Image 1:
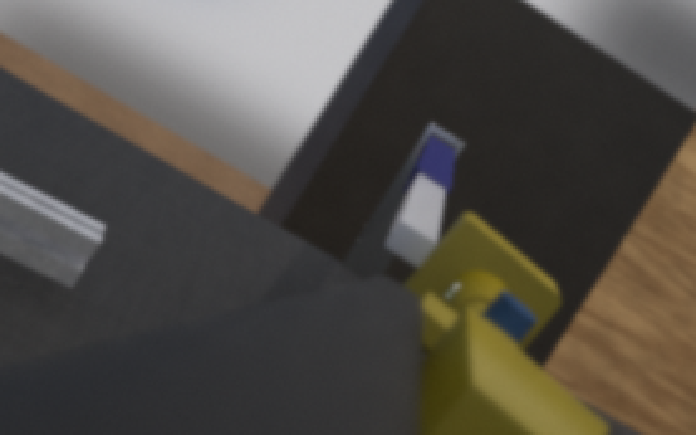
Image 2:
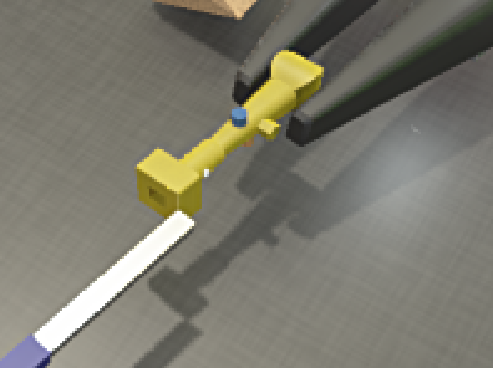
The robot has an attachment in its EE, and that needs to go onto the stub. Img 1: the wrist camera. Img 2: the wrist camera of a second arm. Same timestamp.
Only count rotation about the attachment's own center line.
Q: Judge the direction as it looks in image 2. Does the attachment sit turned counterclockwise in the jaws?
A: yes
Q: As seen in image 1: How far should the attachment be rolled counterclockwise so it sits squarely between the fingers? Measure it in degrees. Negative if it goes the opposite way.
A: 8
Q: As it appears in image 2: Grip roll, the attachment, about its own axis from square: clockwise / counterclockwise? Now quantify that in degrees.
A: counterclockwise, 8 deg
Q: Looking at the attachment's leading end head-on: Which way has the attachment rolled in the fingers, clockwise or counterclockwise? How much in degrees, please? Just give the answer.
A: counterclockwise, 8 deg
